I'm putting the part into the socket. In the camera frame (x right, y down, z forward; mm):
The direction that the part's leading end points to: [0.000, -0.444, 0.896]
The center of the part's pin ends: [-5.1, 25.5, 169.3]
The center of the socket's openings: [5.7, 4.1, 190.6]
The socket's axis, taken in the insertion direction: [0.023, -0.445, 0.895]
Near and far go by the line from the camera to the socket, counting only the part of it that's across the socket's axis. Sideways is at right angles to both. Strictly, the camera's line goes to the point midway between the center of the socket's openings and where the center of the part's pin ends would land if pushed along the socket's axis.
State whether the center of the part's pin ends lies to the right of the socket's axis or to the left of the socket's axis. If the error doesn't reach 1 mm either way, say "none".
Left
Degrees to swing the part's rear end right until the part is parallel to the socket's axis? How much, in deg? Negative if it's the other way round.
-1
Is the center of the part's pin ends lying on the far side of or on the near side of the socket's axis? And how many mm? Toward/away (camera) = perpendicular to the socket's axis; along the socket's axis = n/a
10.1 mm to the far side
